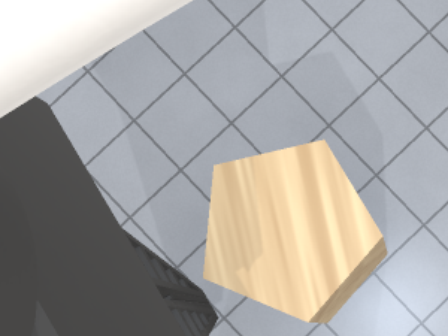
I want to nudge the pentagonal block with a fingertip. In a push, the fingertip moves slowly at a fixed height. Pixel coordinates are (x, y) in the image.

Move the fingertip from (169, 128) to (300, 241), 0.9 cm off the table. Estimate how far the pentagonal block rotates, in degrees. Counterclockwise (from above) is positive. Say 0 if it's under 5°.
0
